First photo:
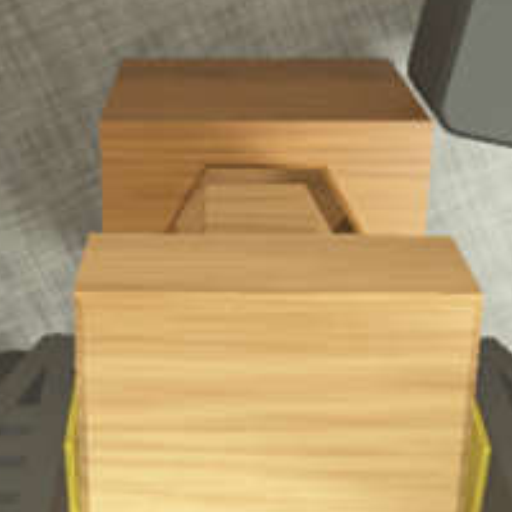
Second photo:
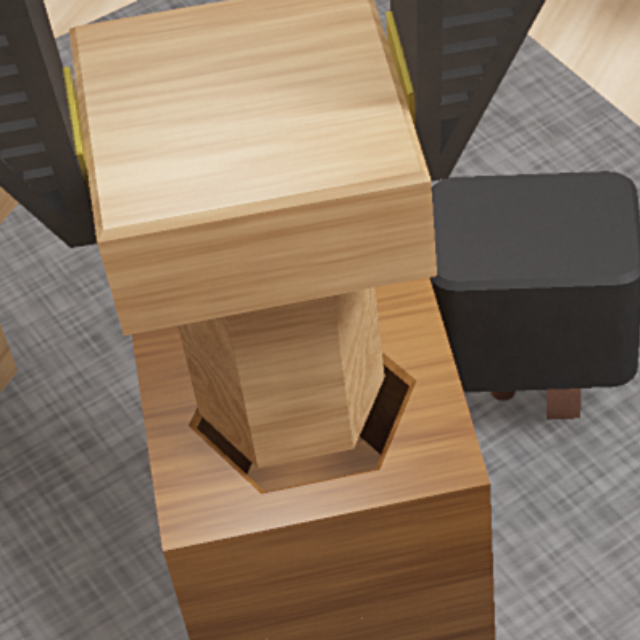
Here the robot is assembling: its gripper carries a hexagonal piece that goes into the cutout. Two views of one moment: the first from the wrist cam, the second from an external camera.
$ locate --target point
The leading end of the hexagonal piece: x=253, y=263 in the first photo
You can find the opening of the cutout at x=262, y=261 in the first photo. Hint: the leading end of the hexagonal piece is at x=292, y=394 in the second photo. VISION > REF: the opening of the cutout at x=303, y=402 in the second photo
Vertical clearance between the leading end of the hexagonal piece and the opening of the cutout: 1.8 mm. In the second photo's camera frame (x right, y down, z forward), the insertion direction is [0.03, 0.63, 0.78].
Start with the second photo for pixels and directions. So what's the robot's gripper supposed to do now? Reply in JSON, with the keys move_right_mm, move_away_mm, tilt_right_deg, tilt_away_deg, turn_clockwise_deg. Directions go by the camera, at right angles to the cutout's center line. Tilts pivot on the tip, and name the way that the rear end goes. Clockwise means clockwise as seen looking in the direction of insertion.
{"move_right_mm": 1.5, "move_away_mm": -0.4, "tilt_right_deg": 0, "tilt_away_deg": 0, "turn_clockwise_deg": 0}
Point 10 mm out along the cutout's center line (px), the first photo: x=265, y=286
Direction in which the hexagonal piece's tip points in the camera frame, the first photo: [0.03, -0.36, 0.93]
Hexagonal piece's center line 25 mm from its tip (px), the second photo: x=273, y=285
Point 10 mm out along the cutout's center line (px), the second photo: x=296, y=361
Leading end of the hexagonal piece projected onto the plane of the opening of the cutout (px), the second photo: x=293, y=402
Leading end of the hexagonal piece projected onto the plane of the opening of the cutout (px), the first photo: x=253, y=258
